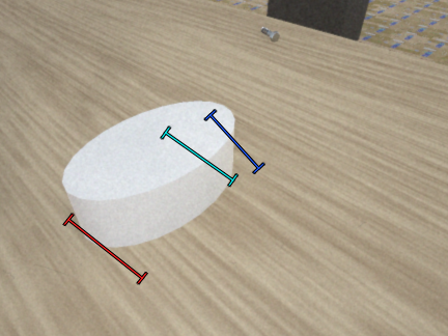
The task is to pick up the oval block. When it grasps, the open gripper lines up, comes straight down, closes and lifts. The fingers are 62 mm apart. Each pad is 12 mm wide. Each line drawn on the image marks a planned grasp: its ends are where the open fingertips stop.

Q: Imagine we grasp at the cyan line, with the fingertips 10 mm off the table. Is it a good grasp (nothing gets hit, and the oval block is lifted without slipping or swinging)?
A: Yes
